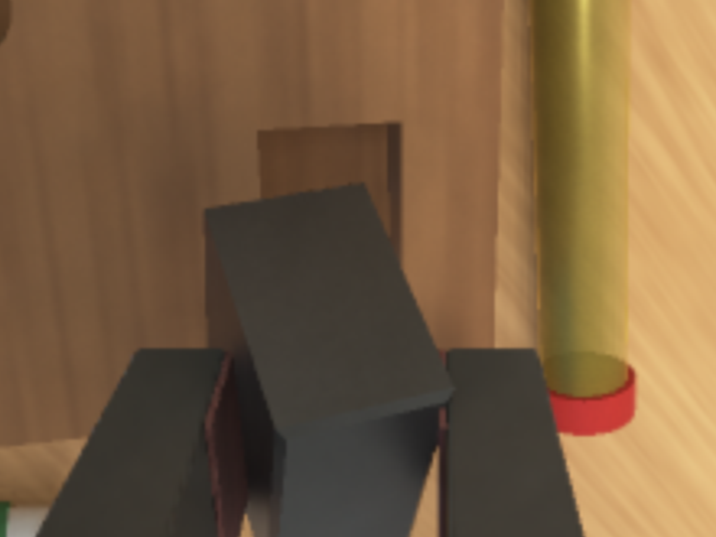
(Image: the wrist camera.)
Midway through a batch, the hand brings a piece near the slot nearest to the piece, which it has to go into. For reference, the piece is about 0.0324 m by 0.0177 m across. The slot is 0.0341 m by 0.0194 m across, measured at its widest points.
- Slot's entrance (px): (334, 246)
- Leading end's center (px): (277, 283)
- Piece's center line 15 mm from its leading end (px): (314, 386)
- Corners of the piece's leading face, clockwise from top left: (210, 207), (353, 183), (332, 344), (212, 370)
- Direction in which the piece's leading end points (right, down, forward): [-0.35, -0.77, 0.53]
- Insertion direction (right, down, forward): [-0.25, -0.39, 0.89]
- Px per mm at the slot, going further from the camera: 6.7
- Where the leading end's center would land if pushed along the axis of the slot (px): (258, 224)
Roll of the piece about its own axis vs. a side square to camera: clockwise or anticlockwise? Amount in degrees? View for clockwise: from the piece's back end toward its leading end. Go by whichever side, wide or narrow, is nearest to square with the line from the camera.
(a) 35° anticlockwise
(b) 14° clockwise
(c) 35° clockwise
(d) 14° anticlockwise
b
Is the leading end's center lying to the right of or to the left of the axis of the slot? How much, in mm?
8.4 mm left
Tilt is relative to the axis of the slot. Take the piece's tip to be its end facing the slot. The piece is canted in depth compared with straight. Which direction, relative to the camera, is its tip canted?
Toward the camera
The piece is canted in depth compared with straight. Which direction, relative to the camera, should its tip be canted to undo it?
Away from the camera
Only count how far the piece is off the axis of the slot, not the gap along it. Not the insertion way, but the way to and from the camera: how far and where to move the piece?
7.2 mm farther from the camera
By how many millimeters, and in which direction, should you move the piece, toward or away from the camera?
7.2 mm away from the camera
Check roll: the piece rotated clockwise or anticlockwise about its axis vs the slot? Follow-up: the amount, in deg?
1° anticlockwise
